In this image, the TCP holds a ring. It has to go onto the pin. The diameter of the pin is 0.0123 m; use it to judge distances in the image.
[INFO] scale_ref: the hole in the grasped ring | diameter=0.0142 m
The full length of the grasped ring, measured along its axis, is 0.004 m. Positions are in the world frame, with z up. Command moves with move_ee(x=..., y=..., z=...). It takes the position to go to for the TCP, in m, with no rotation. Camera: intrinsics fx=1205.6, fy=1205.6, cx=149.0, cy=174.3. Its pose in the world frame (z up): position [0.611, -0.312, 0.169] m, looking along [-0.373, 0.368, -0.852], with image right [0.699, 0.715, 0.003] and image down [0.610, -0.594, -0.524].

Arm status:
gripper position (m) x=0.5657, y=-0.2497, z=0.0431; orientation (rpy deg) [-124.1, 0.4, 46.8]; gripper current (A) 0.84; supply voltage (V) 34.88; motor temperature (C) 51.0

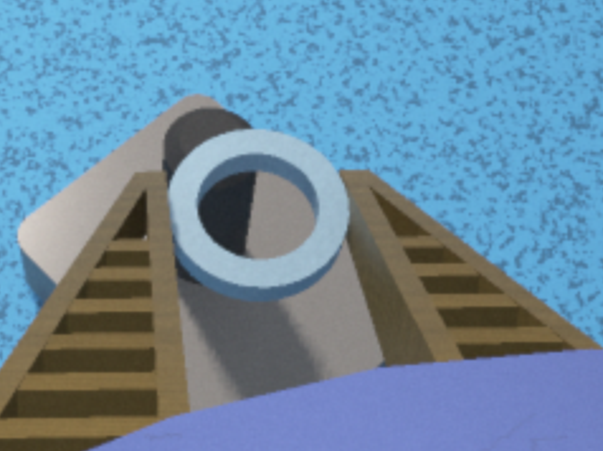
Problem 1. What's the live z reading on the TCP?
0.0431
